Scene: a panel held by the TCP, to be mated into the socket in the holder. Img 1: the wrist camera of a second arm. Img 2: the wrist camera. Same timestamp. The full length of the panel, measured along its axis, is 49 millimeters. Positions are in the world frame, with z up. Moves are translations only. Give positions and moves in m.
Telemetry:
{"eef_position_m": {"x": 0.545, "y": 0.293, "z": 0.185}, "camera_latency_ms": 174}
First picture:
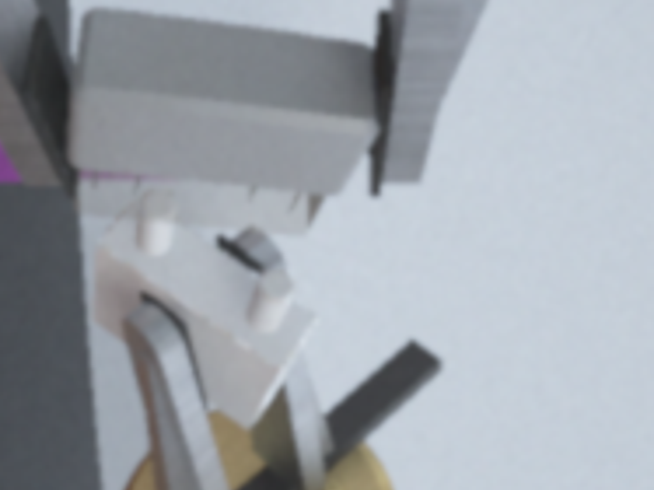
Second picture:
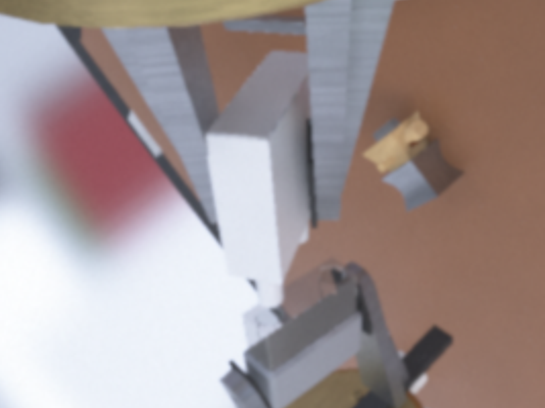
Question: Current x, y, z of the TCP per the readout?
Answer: {"x": 0.545, "y": 0.293, "z": 0.185}
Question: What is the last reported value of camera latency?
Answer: 174 ms
